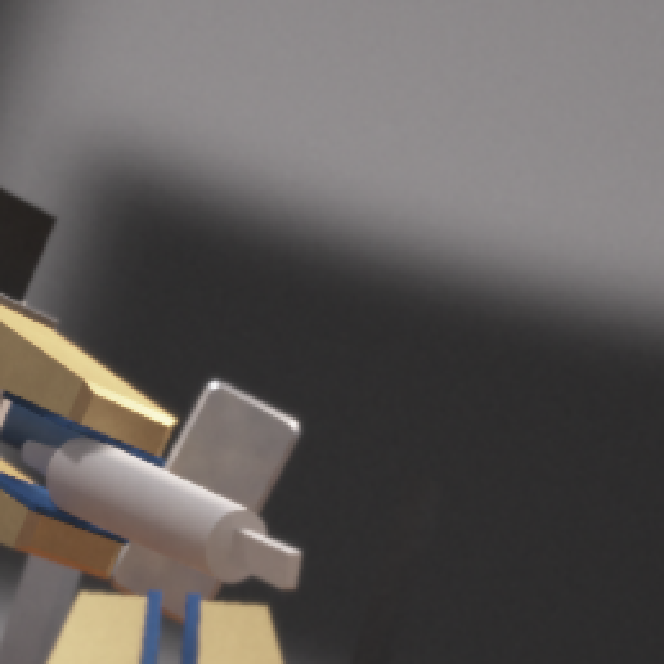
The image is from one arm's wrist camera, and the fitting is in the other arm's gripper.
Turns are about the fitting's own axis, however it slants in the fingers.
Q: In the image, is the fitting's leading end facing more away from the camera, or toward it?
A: Toward
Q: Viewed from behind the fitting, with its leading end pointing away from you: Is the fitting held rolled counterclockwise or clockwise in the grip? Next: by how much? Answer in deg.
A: Clockwise, 16 deg
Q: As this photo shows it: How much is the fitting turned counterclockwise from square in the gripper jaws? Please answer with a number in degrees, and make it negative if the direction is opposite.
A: 16
